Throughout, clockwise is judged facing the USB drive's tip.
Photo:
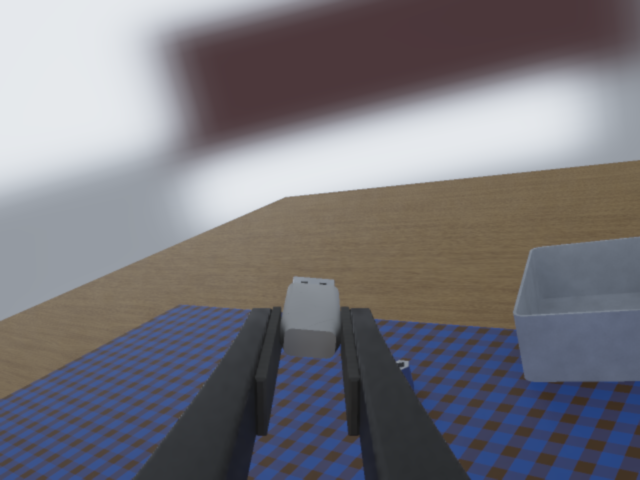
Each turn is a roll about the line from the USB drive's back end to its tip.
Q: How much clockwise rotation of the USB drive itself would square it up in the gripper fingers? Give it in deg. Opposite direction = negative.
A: 5
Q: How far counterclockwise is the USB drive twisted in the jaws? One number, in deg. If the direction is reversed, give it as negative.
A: 5
